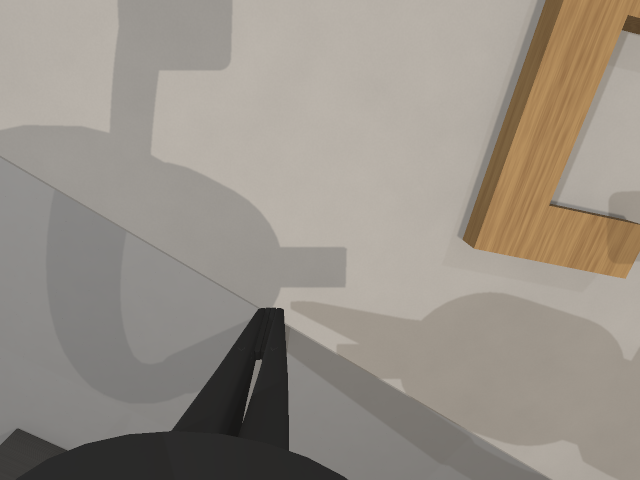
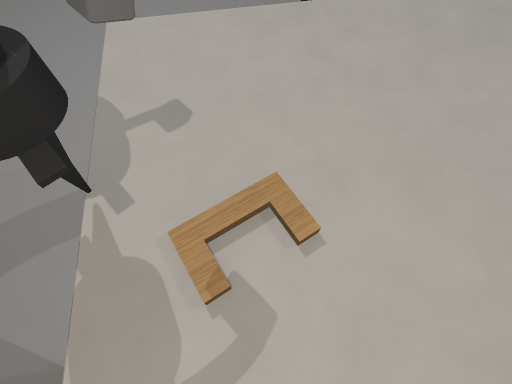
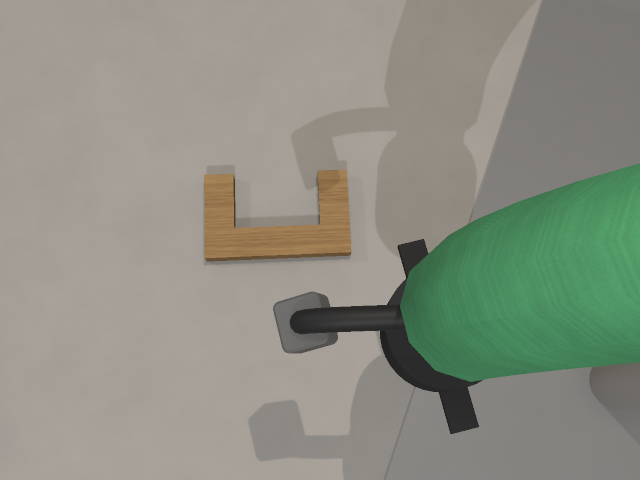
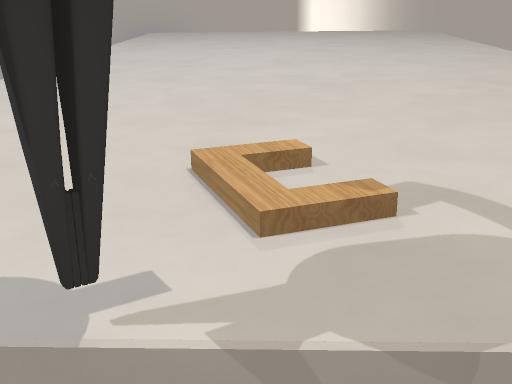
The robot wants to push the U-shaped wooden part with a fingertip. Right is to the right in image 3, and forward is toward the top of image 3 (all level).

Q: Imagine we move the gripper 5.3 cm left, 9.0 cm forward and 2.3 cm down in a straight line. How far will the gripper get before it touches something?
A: About 6.8 cm
